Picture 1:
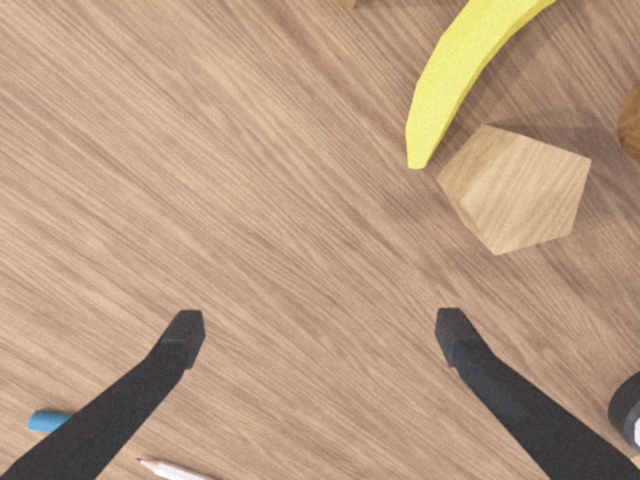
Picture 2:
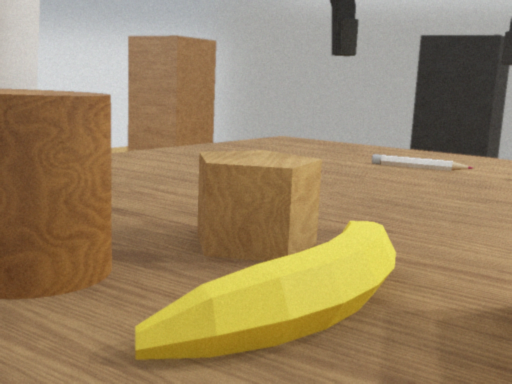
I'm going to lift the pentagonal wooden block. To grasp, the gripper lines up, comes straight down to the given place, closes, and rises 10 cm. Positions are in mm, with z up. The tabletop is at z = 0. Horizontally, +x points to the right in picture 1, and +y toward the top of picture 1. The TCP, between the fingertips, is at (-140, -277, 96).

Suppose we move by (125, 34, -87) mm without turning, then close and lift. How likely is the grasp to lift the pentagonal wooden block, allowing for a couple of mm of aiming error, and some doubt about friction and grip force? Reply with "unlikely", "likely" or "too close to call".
unlikely

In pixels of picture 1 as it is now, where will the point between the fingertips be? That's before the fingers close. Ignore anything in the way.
(532, 183)
